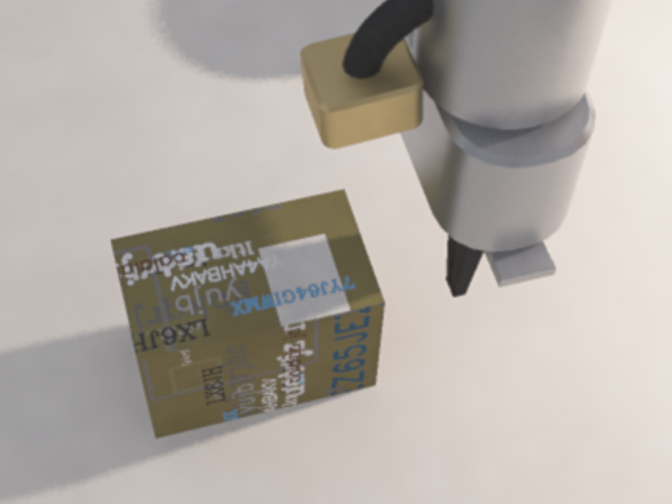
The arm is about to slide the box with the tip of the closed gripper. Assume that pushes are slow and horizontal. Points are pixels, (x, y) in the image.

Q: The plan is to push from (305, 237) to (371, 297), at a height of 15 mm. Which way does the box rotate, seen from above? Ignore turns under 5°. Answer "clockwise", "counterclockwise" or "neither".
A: clockwise
